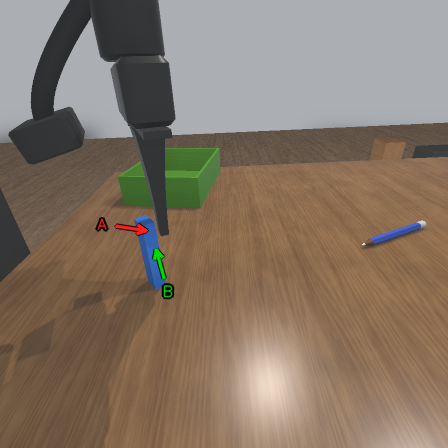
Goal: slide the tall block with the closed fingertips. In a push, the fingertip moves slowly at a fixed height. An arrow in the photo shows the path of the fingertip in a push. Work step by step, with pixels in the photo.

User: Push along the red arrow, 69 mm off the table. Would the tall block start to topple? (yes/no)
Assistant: Center of mass: [150, 253]
Path: [116, 226] to [145, 230]
The push is 69 mm up, and the edge of the base is 12 mm past the center of mass.
Tipping takes table friction over about 0.2, and most tables have more.
Answer: yes
